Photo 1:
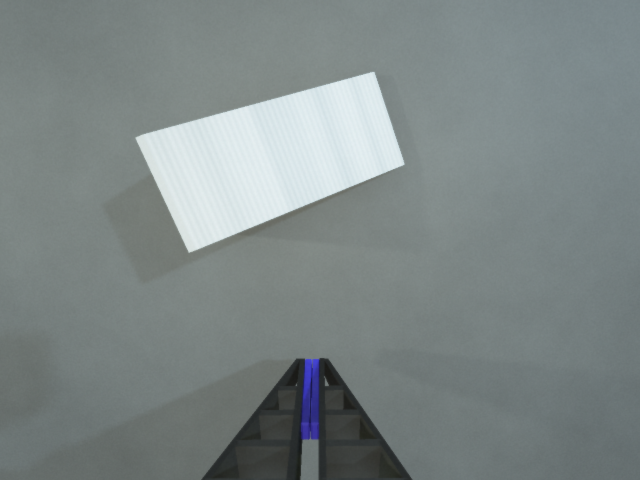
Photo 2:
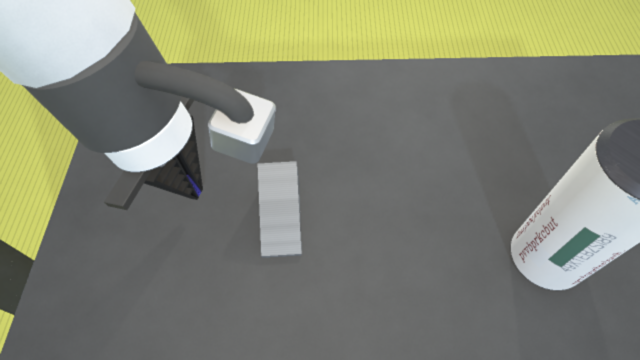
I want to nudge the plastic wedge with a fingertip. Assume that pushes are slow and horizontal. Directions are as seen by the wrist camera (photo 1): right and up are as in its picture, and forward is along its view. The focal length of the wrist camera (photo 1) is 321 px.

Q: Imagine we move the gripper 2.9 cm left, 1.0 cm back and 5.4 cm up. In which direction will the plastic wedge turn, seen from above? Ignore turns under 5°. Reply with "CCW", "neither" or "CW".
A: CW

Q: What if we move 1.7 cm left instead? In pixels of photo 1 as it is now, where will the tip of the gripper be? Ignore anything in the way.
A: [261, 365]
